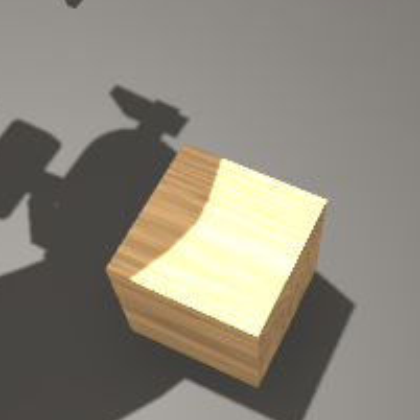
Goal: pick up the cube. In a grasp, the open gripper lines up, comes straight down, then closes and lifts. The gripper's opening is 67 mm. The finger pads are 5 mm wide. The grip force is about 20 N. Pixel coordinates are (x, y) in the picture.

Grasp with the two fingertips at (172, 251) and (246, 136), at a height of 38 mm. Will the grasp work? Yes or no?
No
